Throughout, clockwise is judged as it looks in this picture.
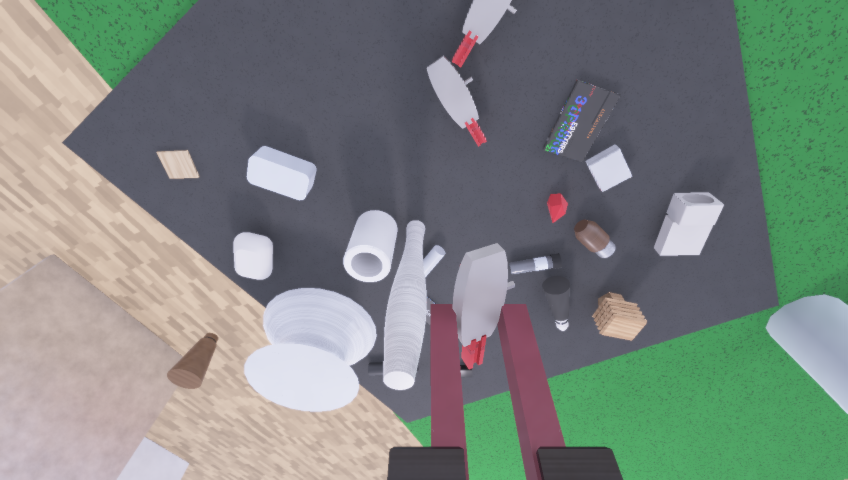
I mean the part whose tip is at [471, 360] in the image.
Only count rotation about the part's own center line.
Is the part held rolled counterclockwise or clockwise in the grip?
counterclockwise
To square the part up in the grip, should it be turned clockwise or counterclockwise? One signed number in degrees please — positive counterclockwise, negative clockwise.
-25
